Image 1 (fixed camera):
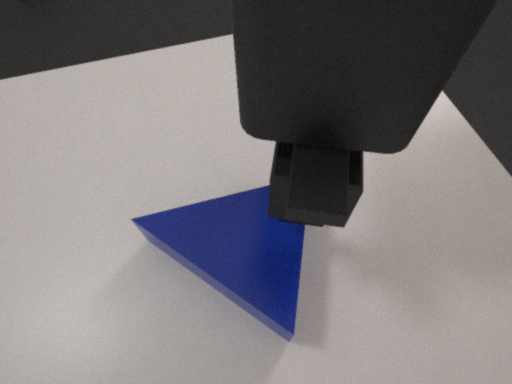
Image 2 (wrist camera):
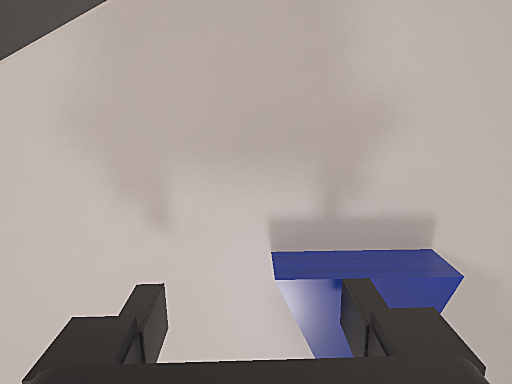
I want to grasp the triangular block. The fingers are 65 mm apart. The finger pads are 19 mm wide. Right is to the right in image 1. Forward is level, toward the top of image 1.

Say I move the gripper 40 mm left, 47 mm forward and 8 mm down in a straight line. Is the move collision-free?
Yes.
